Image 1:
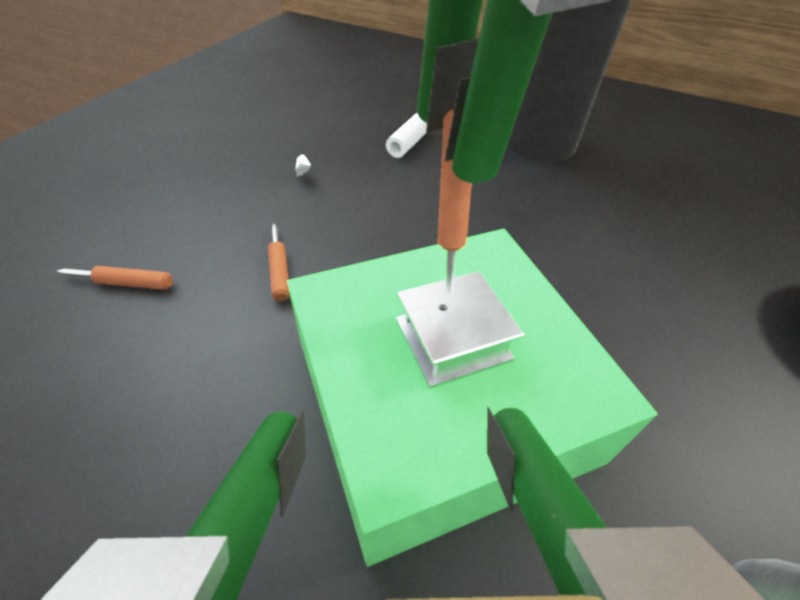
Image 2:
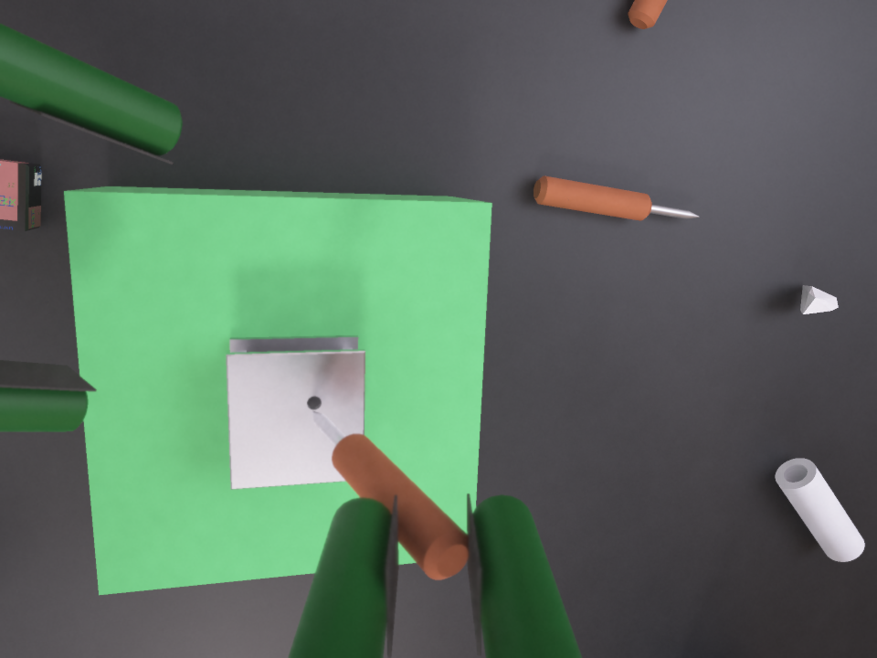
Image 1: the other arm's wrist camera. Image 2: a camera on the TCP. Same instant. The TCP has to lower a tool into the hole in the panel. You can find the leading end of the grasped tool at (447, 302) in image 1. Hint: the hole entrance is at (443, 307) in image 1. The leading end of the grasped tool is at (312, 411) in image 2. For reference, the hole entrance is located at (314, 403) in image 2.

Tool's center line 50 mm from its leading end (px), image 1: (455, 186)
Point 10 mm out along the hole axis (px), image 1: (445, 291)
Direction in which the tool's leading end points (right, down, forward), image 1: [-0.01, 0.87, 0.49]
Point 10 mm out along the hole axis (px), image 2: (316, 414)
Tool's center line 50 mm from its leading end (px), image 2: (392, 497)
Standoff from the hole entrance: 3.1 mm
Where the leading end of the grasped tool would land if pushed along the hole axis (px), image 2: (312, 408)
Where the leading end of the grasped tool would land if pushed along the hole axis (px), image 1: (446, 307)
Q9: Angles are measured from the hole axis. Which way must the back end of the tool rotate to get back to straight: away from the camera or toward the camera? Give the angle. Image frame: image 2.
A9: Toward the camera, 8.3°
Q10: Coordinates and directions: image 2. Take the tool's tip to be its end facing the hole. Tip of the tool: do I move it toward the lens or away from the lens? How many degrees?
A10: Away from the lens, 8.3°
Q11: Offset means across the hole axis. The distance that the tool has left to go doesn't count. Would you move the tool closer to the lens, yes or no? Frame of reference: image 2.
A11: Yes
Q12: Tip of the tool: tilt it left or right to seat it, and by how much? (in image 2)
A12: Right by 17.2°
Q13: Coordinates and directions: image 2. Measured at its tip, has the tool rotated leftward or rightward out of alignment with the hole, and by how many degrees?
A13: Leftward, 17.2°
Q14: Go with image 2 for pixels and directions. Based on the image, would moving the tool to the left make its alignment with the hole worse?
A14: Yes
